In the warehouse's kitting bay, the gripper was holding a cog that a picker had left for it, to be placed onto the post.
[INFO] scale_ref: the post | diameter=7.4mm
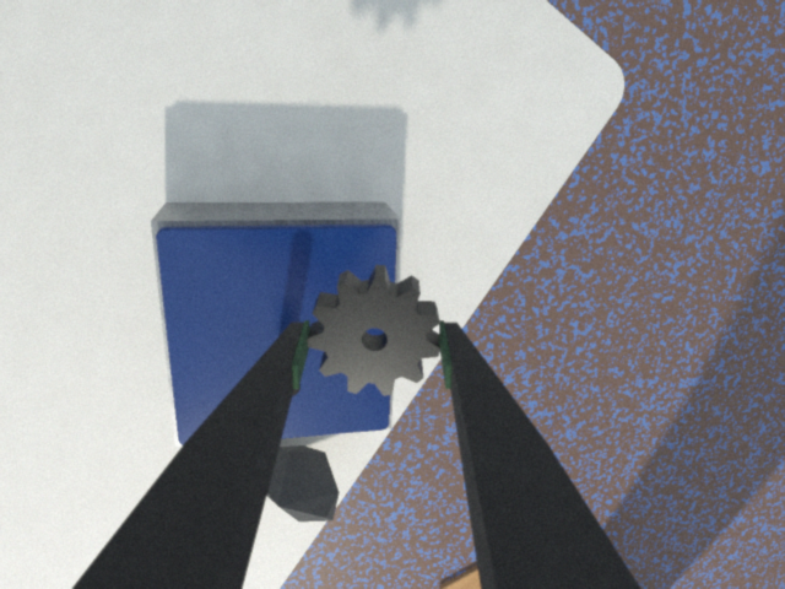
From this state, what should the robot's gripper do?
Tilt the cog's tail end 12° right, pivoting on its leading end. Move the cog 31.5 mm left and 24.6 mm away from the camera. Then guide it straight on.

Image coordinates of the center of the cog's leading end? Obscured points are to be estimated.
[375, 324]

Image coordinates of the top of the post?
[289, 389]

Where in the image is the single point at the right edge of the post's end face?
[296, 388]

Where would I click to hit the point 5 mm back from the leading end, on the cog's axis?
[375, 331]

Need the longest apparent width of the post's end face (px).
13

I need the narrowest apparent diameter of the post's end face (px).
11

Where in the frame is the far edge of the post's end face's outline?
[291, 395]

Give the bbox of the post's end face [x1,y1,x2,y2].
[283, 383, 296, 395]

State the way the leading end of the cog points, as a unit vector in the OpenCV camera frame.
[0.00, -0.41, 0.91]

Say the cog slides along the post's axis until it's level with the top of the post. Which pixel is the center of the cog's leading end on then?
[367, 305]
